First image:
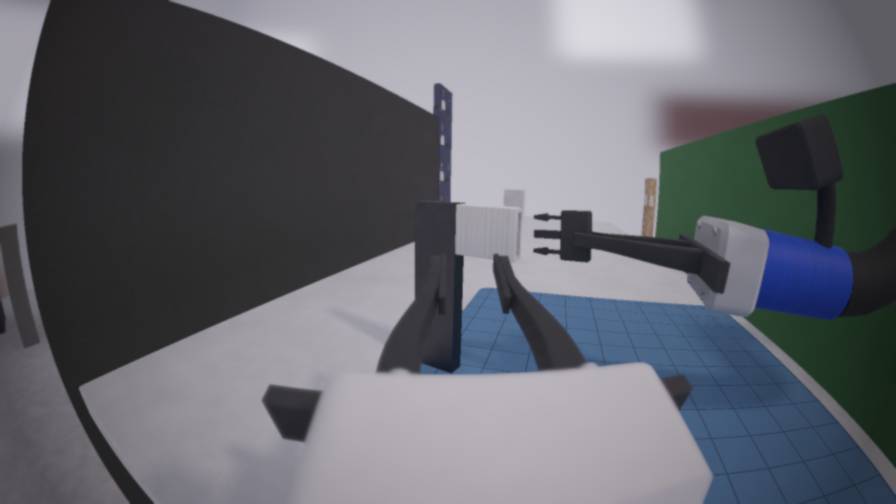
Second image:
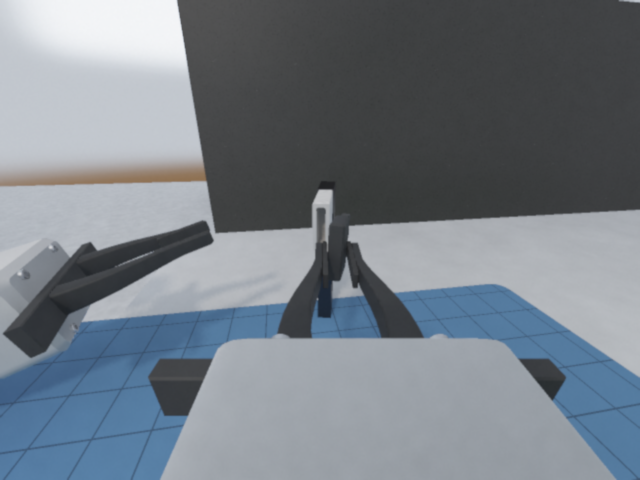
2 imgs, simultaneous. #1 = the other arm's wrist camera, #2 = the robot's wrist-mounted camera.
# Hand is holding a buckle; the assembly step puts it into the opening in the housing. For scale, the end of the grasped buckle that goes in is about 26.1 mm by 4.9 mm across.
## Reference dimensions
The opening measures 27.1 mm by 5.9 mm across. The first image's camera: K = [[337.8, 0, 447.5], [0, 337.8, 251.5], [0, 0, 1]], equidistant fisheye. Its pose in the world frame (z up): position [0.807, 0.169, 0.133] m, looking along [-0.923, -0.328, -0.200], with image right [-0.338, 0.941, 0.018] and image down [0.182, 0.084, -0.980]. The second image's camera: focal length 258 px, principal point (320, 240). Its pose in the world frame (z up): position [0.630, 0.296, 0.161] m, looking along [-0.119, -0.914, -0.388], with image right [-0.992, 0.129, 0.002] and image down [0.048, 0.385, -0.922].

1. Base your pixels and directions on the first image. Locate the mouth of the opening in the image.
(518, 235)
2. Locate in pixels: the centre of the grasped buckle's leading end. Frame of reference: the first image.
(535, 233)
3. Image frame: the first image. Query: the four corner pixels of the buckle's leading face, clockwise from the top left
(533, 214), (536, 214), (536, 251), (533, 252)
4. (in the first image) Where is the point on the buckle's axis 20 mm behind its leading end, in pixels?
(564, 235)
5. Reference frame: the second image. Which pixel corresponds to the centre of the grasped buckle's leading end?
(345, 232)
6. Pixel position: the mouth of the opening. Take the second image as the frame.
(320, 228)
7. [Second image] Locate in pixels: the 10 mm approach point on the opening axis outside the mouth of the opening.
(319, 234)
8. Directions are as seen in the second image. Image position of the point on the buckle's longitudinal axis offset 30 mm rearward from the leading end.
(337, 249)
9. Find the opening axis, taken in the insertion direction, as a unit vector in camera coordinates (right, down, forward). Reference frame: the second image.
[0.09, -0.39, 0.92]
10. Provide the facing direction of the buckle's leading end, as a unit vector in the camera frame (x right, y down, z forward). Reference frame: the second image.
[0.22, -0.31, 0.92]
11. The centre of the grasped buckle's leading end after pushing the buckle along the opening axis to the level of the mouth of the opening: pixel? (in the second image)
(345, 229)
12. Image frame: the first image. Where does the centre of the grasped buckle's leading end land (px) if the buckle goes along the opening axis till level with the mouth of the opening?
(527, 232)
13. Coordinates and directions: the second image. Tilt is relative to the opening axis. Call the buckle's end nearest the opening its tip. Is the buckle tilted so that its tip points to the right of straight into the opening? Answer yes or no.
yes
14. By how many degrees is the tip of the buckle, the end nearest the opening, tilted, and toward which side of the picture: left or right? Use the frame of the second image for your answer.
8° to the right
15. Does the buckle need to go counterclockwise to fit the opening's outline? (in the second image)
Yes
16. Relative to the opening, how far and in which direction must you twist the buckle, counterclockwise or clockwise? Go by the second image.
Twist it 2° counterclockwise.
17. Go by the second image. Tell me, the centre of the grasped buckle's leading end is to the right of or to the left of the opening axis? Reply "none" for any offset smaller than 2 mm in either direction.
Right
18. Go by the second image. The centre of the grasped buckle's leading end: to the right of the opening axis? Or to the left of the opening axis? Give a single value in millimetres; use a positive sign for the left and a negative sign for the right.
-15.2
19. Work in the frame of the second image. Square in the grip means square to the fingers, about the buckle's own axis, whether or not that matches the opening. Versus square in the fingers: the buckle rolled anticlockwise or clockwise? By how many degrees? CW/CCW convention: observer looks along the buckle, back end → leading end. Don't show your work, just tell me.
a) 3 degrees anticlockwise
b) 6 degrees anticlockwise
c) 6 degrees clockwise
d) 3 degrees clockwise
d
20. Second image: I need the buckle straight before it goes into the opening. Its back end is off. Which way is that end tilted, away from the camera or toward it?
Toward the camera.
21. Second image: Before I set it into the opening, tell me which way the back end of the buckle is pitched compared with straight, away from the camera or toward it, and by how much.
Toward the camera by 3°
